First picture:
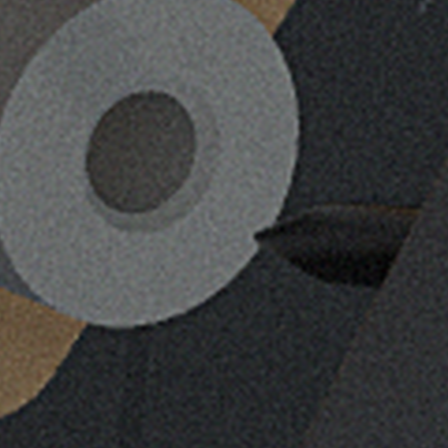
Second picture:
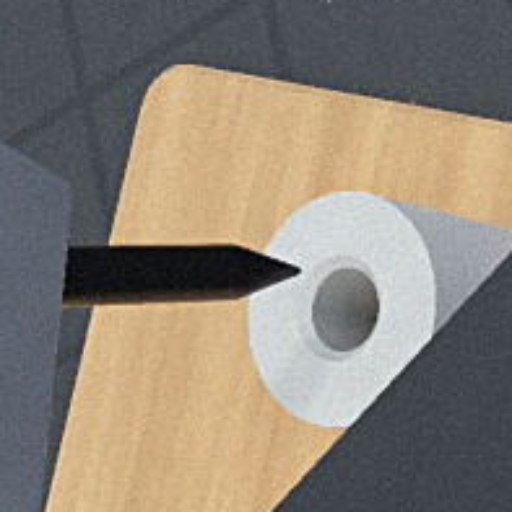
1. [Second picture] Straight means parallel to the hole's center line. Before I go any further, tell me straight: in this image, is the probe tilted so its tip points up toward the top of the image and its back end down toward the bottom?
Yes
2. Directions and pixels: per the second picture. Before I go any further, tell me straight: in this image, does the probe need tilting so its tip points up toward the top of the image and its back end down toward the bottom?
No
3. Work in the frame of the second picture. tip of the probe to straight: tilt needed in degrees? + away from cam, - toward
+8°
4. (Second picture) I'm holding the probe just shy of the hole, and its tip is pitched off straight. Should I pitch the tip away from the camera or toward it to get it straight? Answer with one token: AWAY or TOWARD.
AWAY
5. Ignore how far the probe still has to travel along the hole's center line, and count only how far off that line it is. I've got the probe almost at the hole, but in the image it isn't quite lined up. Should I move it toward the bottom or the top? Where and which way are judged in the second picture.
bottom
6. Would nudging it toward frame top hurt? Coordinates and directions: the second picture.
Yes
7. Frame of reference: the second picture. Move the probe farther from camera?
Yes
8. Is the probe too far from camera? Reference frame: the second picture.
No
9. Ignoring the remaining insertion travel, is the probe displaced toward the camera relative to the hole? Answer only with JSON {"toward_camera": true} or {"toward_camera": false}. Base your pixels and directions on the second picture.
{"toward_camera": true}
